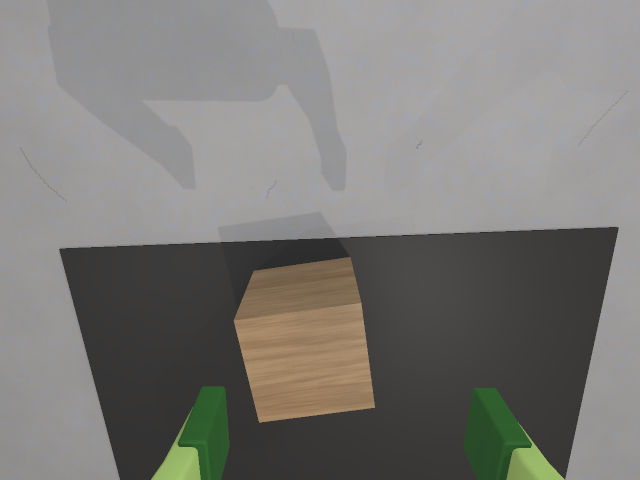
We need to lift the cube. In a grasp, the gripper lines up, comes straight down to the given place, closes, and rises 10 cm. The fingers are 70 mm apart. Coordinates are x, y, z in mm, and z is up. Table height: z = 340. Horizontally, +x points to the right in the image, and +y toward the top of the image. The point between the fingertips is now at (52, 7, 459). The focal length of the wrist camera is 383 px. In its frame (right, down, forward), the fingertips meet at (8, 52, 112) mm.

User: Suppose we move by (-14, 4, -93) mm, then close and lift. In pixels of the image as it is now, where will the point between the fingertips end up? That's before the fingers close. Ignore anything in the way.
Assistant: (308, 277)

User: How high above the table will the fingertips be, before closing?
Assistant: 26 mm

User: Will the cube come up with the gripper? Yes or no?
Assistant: Yes
